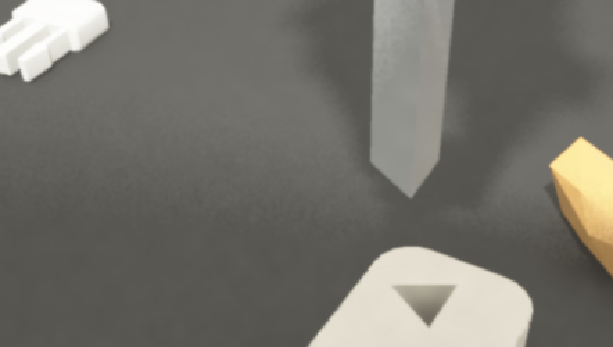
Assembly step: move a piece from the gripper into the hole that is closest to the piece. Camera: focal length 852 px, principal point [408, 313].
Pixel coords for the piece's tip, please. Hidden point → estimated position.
[406, 173]
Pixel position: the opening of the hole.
[425, 298]
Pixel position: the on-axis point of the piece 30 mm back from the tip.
[415, 38]
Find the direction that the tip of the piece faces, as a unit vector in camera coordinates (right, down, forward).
[-0.05, 0.69, 0.72]
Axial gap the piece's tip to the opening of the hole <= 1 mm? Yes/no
No
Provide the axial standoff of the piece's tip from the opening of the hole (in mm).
28.5 mm
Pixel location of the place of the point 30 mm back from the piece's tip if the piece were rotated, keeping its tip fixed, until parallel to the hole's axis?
[415, 38]
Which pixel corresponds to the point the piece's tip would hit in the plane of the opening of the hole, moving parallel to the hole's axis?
[400, 273]
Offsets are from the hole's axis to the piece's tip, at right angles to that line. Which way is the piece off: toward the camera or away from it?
Away from the camera, 7.5 mm.
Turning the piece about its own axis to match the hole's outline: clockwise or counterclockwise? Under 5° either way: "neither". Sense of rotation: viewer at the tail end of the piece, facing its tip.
neither
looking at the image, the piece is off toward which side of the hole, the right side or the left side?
the left side
